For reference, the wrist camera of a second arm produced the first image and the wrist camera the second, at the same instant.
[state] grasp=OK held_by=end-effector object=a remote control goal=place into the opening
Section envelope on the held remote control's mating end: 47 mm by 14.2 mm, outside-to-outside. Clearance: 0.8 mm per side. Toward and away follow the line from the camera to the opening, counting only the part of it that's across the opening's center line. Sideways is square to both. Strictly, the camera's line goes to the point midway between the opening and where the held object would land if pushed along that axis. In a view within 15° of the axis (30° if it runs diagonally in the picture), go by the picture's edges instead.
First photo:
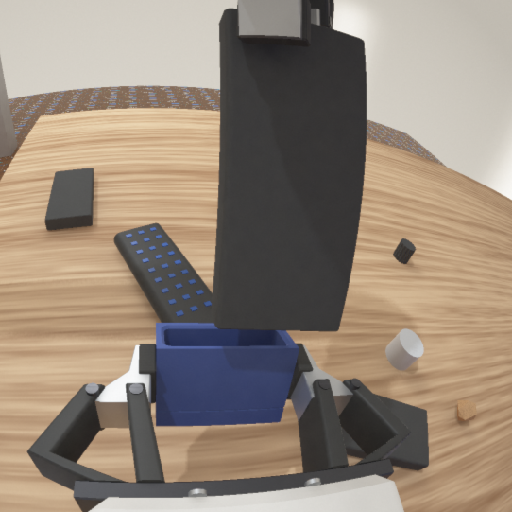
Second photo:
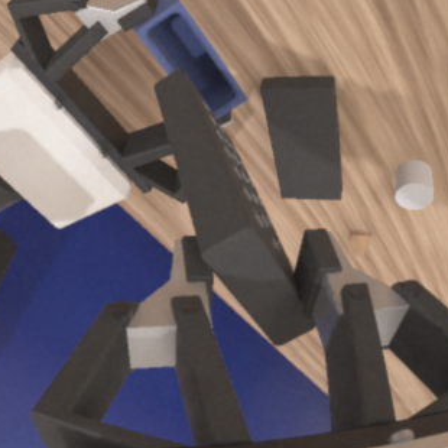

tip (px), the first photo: (276,322)
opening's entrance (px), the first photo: (225,334)
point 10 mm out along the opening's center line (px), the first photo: (228,311)
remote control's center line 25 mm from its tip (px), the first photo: (286,254)
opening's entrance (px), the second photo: (194,66)
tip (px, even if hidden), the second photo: (196,118)
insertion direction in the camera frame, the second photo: [-0.09, -0.62, 0.78]
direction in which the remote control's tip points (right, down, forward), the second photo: [-0.09, -0.62, 0.78]
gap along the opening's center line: 11 mm
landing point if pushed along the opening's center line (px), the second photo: (191,107)
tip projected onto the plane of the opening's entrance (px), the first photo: (271,349)
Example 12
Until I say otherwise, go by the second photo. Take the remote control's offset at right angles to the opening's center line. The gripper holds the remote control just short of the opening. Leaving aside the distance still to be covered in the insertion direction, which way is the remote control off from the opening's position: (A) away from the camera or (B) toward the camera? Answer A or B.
A
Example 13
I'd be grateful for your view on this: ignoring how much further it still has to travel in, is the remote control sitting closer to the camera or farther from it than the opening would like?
farther
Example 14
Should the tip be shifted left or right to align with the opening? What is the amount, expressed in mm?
9 mm right
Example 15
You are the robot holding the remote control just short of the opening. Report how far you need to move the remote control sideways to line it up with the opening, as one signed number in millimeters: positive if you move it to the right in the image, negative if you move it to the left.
+9 mm
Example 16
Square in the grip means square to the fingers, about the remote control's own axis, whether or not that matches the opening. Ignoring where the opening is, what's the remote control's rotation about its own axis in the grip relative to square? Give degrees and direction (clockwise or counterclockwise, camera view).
32° counterclockwise
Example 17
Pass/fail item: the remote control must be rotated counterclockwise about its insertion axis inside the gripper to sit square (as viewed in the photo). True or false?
False
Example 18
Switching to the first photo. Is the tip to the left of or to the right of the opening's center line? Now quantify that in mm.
18 mm right
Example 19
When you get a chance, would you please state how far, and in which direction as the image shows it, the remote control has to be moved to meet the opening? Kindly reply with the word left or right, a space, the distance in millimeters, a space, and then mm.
left 18 mm
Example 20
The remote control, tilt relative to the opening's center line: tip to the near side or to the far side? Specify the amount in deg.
0 degrees
